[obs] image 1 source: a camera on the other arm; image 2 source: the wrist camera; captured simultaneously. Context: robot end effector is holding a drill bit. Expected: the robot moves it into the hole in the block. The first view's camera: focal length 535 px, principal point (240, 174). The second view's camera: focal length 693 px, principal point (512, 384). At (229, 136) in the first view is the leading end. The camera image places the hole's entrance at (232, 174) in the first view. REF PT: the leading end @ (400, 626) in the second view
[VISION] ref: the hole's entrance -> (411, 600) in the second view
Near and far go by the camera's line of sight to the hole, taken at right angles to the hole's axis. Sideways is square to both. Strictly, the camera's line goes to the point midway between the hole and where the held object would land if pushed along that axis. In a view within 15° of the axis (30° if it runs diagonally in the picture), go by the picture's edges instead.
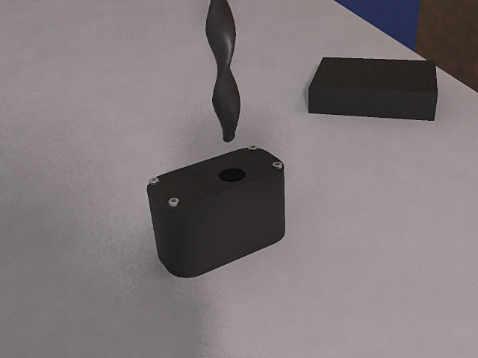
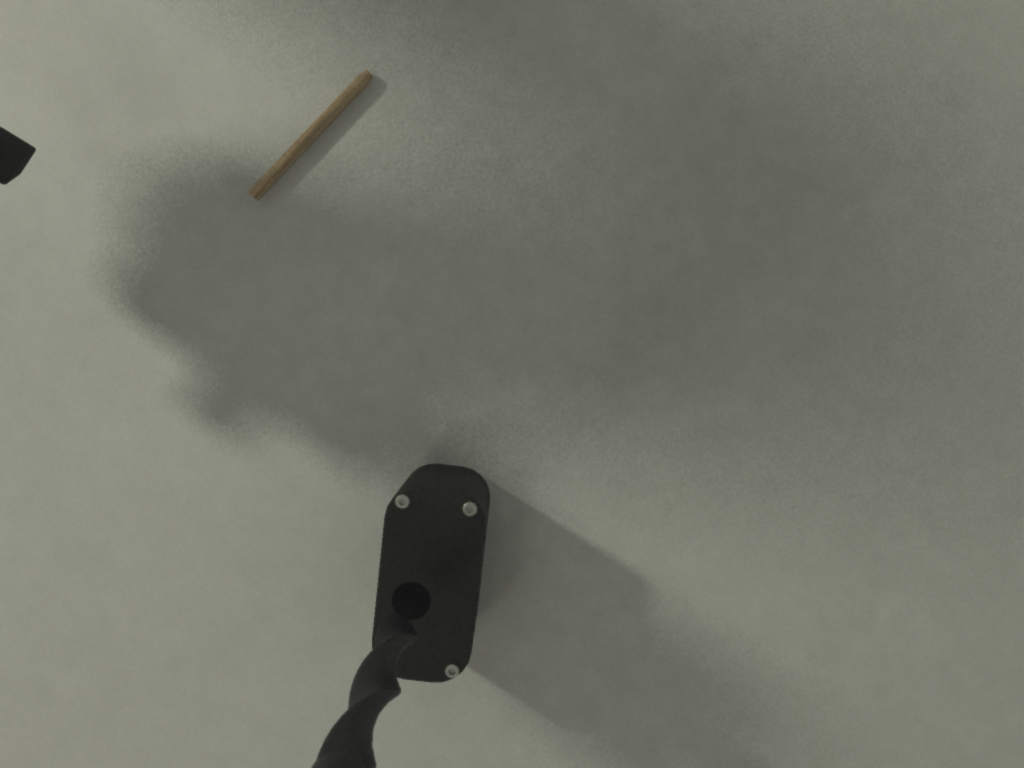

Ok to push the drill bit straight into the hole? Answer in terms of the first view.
Yes. It's lined up and straight, so push it straight in.
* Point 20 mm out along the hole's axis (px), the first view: (229, 135)
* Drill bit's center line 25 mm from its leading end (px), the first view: (224, 82)
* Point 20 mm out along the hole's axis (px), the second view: (400, 627)
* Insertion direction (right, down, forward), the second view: [0.01, -0.07, 1.00]
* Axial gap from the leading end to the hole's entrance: 19.9 mm
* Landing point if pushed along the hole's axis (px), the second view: (411, 600)
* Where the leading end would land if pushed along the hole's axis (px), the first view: (231, 175)

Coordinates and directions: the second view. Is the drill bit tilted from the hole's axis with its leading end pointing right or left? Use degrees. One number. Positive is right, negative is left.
0
